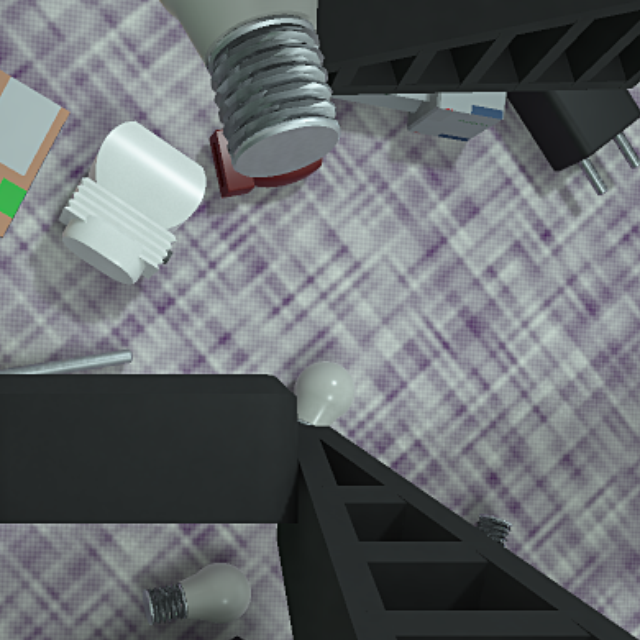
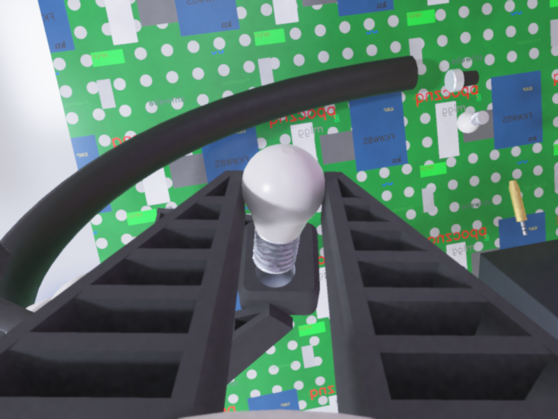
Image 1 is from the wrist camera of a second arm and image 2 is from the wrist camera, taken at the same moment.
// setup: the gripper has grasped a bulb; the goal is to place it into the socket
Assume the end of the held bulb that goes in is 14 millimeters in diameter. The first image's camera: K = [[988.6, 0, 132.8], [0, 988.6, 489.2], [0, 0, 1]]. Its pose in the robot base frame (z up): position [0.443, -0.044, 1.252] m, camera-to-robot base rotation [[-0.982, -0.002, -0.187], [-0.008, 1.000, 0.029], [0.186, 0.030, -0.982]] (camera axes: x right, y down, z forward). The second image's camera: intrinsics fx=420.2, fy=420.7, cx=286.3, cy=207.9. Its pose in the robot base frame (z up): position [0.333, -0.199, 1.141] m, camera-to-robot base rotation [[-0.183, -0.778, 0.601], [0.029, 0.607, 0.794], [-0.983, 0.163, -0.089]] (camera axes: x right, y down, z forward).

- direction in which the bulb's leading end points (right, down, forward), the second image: [-0.11, 0.77, 0.63]
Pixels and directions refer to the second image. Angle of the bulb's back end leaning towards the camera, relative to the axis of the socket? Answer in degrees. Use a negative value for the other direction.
-12
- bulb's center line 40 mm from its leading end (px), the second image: (287, 152)
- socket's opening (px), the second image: (275, 269)
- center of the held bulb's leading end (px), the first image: (286, 152)
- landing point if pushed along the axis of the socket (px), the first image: (287, 387)
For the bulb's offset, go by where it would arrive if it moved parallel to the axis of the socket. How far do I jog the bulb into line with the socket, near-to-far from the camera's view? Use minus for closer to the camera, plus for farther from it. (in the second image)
+12 mm
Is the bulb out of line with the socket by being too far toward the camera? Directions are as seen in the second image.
Yes
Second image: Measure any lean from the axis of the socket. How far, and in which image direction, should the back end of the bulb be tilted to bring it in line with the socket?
6° to the left
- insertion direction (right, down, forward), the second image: [-0.01, 0.61, 0.79]
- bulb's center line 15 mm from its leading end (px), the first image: (258, 38)
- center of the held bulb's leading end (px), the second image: (274, 258)
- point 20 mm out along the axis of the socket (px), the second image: (274, 241)
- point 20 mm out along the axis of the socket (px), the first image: (186, 221)
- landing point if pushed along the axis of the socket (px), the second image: (275, 298)
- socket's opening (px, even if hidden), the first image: (186, 386)
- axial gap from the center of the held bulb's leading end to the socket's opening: 2.8 cm
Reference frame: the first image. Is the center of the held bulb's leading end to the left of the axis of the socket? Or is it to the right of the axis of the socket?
right
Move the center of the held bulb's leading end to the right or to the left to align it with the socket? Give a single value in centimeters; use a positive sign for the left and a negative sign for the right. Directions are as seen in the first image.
+1.2
